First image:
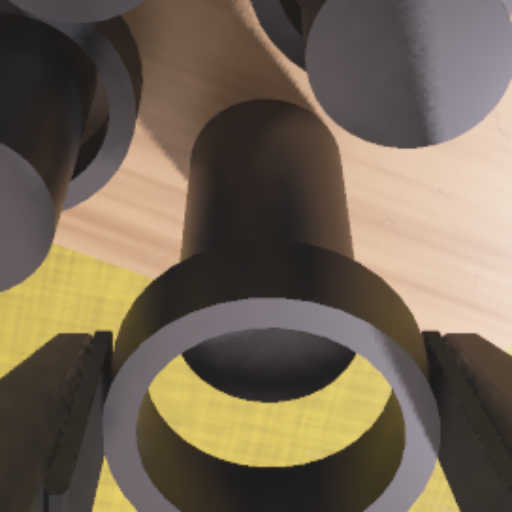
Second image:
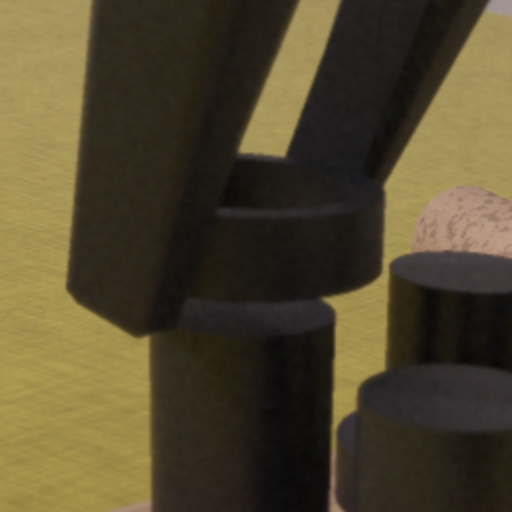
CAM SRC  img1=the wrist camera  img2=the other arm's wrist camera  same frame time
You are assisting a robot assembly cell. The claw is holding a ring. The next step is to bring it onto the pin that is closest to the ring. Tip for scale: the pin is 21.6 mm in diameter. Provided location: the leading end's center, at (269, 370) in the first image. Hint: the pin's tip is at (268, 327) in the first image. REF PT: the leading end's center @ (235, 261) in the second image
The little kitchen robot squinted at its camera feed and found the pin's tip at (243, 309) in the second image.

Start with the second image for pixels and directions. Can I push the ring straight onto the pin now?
Yes. It's lined up and straight, so push it straight on.
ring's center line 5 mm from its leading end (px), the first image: (269, 403)
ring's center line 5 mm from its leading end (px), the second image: (235, 221)
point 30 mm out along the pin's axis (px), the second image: (246, 57)
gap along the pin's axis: 0.57 cm
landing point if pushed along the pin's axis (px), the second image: (235, 307)
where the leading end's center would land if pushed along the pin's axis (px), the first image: (268, 335)
